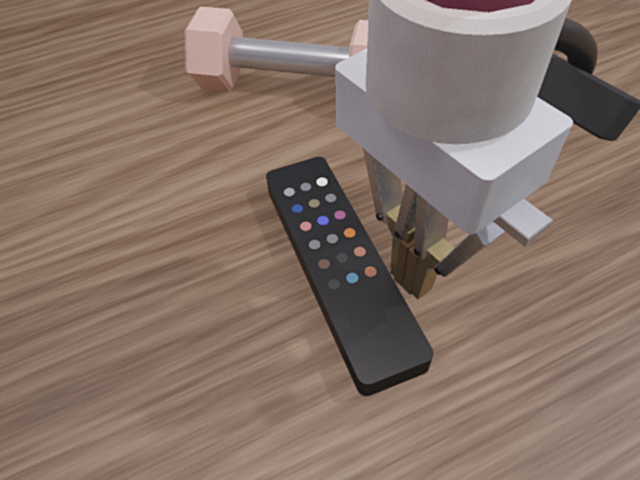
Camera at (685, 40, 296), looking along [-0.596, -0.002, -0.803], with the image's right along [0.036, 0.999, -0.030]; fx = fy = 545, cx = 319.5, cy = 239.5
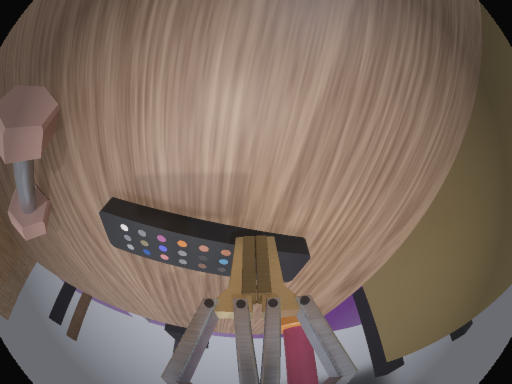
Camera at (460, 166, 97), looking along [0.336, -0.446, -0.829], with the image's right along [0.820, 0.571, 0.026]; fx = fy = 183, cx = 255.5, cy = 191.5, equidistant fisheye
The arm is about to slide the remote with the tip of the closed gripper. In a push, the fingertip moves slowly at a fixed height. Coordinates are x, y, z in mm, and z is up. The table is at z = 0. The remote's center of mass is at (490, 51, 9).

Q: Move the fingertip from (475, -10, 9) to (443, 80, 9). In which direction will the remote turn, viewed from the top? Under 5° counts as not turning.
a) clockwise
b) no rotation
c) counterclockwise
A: a
